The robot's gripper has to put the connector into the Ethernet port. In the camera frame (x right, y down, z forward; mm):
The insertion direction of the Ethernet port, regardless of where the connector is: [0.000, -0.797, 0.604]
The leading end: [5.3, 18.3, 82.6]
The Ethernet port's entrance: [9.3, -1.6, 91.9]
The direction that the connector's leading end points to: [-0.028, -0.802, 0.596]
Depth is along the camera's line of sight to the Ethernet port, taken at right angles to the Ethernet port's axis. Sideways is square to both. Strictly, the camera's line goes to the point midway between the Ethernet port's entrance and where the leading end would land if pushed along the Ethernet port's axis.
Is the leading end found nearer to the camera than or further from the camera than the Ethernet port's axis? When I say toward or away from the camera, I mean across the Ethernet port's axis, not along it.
further

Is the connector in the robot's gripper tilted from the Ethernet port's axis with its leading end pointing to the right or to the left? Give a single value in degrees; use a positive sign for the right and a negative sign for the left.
-2

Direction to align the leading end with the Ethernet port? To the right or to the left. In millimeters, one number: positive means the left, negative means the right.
-4.5

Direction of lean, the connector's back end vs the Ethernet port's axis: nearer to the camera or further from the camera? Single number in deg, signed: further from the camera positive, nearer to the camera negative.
+1
